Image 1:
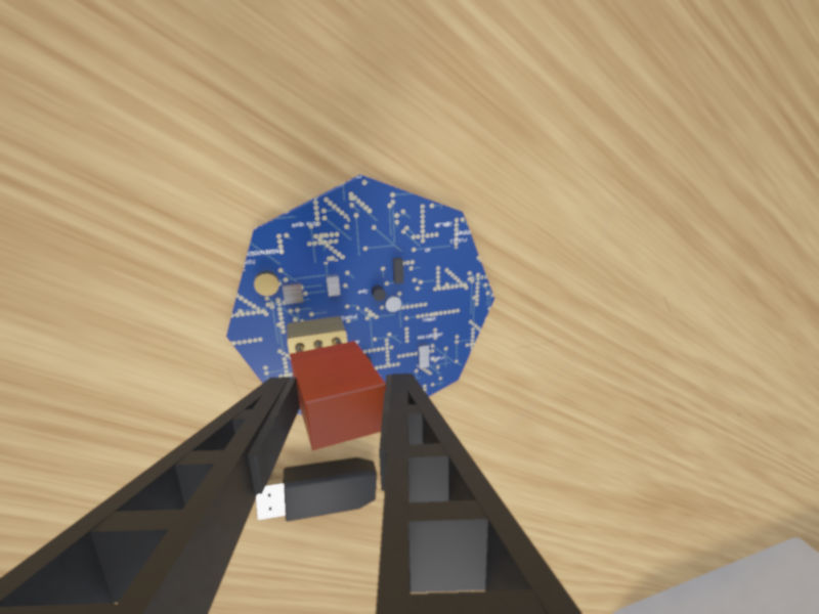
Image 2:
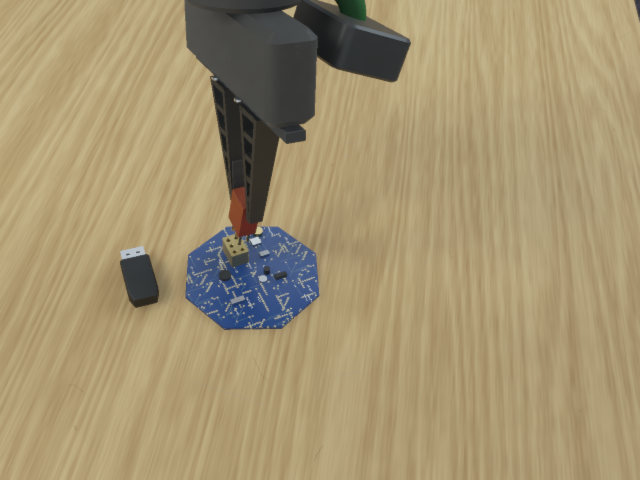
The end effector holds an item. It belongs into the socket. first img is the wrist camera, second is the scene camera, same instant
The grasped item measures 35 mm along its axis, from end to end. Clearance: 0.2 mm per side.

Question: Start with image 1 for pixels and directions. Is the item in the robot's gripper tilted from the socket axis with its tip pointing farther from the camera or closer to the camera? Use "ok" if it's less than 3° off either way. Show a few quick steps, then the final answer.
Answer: Tip at (318, 352)
30 mm back along its center line: (344, 406)
If it were straight, that would be at (332, 421)
The difference has a component of 10.6 px closer to the camera
At about 3.87 px/mm, that's 10.6 / 3.87 = 2.7 mm
Its rear end leans asin(2.7 / 30) = 5° that way, so its tip points farther from the camera
So: Farther
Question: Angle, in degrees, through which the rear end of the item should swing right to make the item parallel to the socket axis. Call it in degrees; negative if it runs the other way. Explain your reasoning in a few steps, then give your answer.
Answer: Tip at (318, 352)
30 mm back along its center line: (344, 406)
If it were straight, that would be at (332, 421)
The difference has a component of 14.7 px right
At about 4.88 px/mm, that's 14.7 / 4.88 = 3.0 mm
Its rear end leans asin(3.0 / 30) = 6° that way, so its tip points left
So: -6
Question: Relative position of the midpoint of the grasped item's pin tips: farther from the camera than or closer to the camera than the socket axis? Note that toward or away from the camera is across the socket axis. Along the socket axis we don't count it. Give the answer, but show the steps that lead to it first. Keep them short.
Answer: Image 1: tip at (318, 352), socket at (319, 352)
Image 2: tip at (240, 235), socket at (235, 244)
Let g be the gap along the axis, d the offset away from image 1's camera, and s the offset to the right in image 1
s ≈ -0.1 mm
In image 1 it looks 0.2 mm out along the axis: 0.49 g + 0.87 d = 0.2
In image 2 it looks 5.5 mm out along the axis: 0.66 g - 0.3 d - 0.68 s = 5.5
Solving: g = 6.6 mm, d = -3.5 mm
So: Closer
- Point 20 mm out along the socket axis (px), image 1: (326, 390)
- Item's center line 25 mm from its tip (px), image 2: (245, 208)
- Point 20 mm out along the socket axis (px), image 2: (234, 222)
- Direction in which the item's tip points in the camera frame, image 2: [-0.18, 0.64, 0.75]
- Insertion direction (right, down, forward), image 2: [-0.05, 0.68, 0.73]
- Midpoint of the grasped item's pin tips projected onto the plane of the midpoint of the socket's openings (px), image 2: (240, 242)
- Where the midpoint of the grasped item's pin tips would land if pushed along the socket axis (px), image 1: (316, 341)
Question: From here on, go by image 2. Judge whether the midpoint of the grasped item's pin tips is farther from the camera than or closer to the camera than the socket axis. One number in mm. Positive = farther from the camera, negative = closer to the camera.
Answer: 1.5
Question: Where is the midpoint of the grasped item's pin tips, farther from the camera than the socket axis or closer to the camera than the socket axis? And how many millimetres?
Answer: Farther, 1.5 mm
